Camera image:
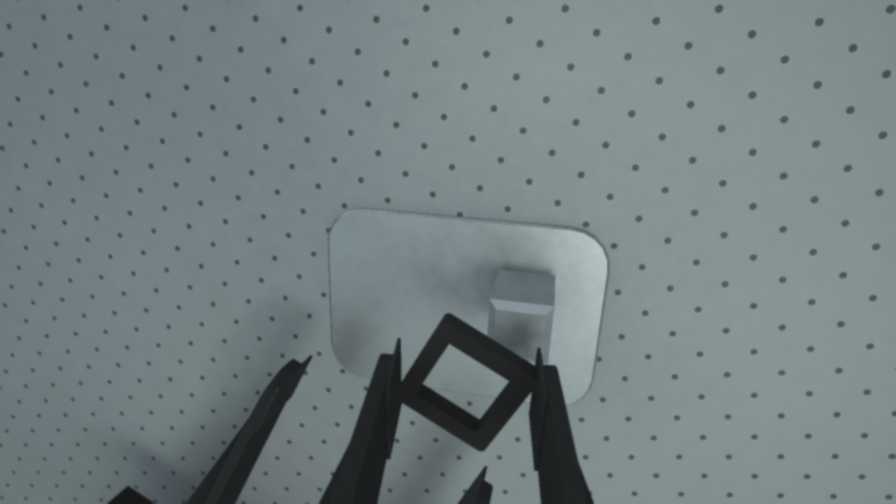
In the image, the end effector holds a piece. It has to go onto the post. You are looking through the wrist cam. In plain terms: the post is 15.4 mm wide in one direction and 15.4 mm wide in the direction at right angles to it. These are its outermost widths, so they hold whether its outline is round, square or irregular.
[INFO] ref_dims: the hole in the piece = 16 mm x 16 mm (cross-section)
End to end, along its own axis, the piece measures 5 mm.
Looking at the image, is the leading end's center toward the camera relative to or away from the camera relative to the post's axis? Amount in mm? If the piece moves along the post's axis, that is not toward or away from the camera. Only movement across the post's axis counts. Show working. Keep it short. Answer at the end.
Leading end at x=467, y=377, post at x=518, y=334
Gap along the axis ≈ 12.2 mm
Pushed straight on, it lands at x=475, y=351
Its miss has a component of 27.7 px away from the camera
Scale that way ≈ 3.64 px/mm
Offset = 27.7 / 3.64 = 7.6 mm
Final answer: away, 7.6 mm
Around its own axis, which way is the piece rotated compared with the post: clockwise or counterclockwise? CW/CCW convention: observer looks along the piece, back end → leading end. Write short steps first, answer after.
Across its leading end, its midline runs from x=422, y=349 to x=512, y=405
Matched to the post, that would run from x=416, y=369 to x=520, y=386
So it's rolled about 27° clockwise
Final answer: clockwise
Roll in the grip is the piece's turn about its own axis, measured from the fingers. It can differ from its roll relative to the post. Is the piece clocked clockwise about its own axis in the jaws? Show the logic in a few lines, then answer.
Across its leading end, its midline runs from x=422, y=349 to x=512, y=405
Square in the fingers, that would run from x=416, y=369 to x=520, y=386
So it's rolled about 27° clockwise
Final answer: yes
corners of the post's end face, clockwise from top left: x=495, y=309, x=545, y=315, x=540, y=359, x=492, y=353
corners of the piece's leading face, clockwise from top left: x=447, y=310, x=541, y=368, x=485, y=439, x=399, y=385
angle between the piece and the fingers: 11 degrees
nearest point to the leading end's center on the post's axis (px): x=514, y=359
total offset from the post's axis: 11.9 mm
